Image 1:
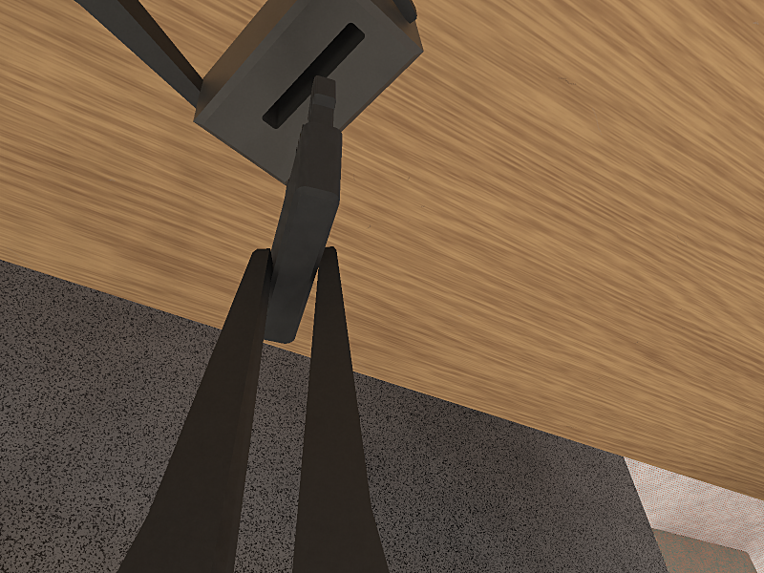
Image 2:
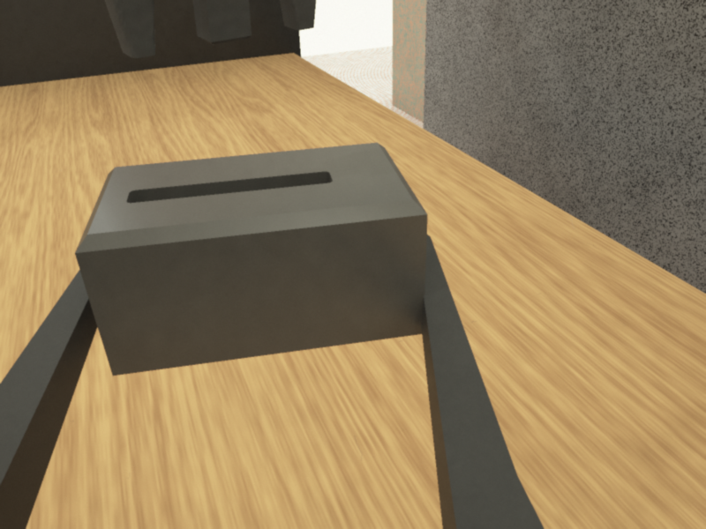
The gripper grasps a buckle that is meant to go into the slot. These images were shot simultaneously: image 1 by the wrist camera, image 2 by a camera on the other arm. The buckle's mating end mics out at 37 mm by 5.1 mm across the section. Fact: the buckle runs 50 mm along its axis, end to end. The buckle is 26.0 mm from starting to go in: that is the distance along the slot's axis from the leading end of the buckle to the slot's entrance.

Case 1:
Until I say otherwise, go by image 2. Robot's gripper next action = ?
Swing the buckle's back end 3 degrees away from the camera, pivoting on its leading end. Twist it 27 degrees clockwise, as seen from its back end. Shift the buckle 2 mm left and 1 mm towards the camera. Then slide it straight in.
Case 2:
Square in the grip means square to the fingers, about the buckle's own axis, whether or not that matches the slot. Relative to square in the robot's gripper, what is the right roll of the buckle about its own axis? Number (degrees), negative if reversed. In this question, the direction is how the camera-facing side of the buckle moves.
-19
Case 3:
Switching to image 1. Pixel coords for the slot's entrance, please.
(311, 78)
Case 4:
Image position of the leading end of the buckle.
(309, 138)
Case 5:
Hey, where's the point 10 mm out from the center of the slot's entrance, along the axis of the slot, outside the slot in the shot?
(311, 97)
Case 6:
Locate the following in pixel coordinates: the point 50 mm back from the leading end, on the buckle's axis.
(294, 275)
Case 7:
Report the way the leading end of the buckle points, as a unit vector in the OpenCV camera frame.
[-0.01, -0.69, 0.72]
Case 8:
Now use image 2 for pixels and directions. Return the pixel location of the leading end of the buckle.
(224, 38)
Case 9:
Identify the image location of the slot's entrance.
(231, 186)
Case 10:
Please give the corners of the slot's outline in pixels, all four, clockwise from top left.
(129, 190), (328, 170), (333, 182), (125, 203)
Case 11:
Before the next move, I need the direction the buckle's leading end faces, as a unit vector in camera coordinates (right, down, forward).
[0.00, 0.83, 0.56]
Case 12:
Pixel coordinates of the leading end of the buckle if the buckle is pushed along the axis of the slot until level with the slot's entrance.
(243, 182)
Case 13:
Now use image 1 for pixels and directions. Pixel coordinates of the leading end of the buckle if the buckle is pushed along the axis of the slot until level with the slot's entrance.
(309, 87)
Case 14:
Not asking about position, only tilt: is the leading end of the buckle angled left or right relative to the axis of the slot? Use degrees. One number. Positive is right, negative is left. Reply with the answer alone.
+3
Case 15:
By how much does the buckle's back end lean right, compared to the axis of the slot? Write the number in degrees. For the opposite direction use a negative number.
-3
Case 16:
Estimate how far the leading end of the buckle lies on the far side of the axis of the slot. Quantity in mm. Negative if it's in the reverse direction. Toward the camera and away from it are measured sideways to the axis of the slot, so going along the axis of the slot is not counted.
+3
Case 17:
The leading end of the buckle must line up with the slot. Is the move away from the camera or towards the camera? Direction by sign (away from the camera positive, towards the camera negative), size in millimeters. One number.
-3
